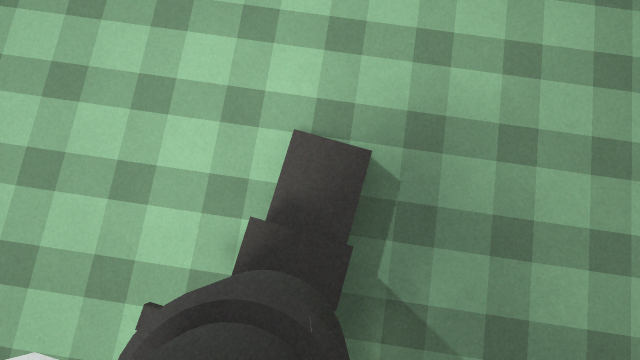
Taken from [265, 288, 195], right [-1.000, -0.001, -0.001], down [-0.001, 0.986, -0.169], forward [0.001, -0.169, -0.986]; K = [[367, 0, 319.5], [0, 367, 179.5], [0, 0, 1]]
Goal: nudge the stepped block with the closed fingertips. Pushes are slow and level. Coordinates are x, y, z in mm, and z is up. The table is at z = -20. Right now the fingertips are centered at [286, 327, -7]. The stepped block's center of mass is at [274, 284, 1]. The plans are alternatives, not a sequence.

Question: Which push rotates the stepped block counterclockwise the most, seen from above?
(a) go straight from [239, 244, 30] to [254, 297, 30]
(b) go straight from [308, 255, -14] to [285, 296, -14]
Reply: (b)

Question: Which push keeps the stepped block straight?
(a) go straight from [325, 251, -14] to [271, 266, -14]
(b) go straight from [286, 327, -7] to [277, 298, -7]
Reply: (b)

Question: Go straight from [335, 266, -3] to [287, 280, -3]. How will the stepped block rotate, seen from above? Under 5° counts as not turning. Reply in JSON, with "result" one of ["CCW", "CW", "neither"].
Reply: {"result": "neither"}

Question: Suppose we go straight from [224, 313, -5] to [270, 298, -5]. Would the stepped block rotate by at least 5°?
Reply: Yes.

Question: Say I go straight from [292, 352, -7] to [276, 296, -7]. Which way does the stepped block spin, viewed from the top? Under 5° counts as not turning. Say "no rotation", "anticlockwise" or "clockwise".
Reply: no rotation

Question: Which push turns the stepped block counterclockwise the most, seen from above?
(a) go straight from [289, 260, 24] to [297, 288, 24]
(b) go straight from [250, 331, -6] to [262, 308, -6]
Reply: (a)
